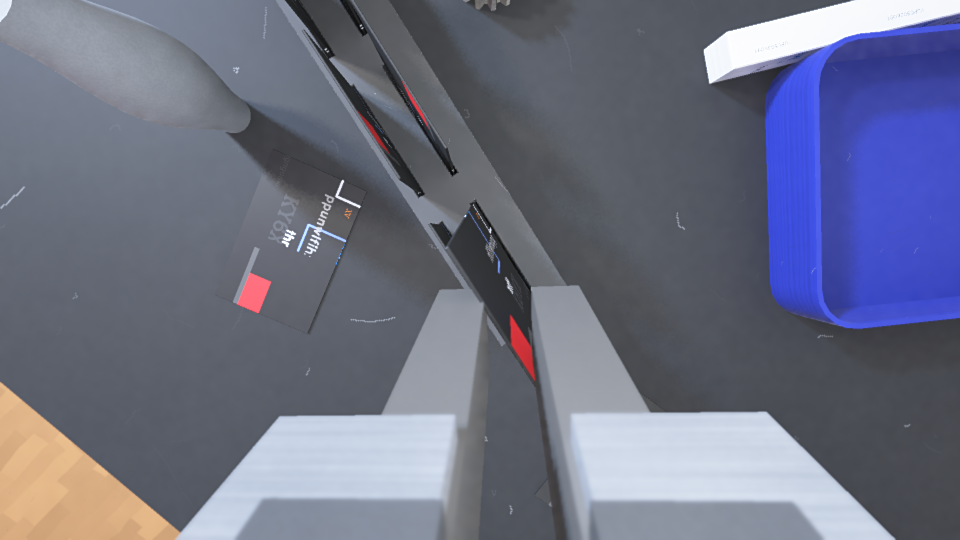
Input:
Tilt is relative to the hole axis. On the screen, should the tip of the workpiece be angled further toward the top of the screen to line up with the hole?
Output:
No

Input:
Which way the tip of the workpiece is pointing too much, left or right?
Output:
It points too much to the right.

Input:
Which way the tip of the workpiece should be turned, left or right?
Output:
It should be turned to the left.

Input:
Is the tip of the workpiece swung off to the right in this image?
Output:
Yes.

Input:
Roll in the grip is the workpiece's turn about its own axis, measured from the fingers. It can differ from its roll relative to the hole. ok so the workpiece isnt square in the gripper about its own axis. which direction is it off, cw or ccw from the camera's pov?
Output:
ccw

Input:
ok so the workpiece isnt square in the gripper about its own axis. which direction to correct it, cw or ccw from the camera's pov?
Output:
cw
